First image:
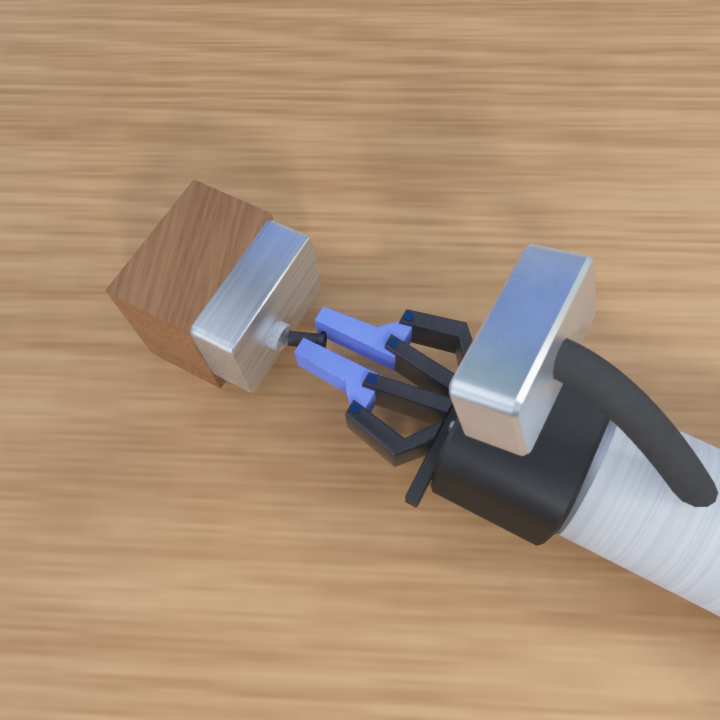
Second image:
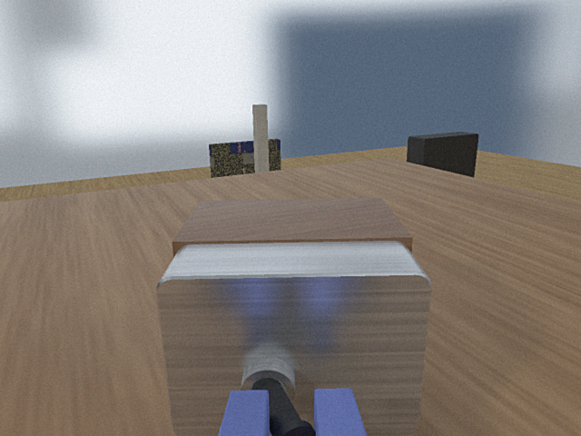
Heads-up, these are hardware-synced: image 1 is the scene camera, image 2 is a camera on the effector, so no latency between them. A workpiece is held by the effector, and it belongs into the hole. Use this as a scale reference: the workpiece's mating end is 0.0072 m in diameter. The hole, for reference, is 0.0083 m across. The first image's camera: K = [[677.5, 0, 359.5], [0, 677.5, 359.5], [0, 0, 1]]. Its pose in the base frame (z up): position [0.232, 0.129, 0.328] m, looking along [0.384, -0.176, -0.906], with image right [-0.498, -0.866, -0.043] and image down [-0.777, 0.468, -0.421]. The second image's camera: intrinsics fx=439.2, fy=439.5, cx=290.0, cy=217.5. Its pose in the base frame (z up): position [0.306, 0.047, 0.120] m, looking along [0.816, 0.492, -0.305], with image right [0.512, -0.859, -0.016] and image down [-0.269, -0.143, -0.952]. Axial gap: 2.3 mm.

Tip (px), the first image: (289, 338)
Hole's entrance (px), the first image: (284, 338)
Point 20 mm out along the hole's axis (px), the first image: (321, 356)
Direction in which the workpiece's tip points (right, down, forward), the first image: [-0.99, -0.10, 0.12]
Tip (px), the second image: (270, 396)
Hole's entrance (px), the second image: (267, 393)
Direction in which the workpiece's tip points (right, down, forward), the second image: [-0.36, -0.25, 0.90]
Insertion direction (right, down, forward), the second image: [-0.01, -0.30, 0.95]
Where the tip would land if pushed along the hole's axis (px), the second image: (270, 389)
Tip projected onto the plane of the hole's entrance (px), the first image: (285, 336)
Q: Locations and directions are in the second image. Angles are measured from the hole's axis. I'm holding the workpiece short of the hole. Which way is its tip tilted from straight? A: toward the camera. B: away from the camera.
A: B
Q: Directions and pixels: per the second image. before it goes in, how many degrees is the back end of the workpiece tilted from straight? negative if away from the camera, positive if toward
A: +3°
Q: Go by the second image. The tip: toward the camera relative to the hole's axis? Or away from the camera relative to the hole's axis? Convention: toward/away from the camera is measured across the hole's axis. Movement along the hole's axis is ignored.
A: Toward
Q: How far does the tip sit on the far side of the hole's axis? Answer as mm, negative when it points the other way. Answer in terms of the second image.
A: -1.0
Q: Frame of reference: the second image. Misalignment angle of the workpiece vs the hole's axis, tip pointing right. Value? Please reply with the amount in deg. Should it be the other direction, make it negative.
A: -21
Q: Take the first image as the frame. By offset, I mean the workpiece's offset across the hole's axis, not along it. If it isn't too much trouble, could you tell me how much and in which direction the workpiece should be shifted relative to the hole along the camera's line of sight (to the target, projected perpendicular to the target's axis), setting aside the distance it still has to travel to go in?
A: 0.7 mm away from the camera
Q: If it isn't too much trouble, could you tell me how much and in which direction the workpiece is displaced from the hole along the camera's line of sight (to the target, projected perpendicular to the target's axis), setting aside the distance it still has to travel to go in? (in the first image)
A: 0.7 mm toward the camera
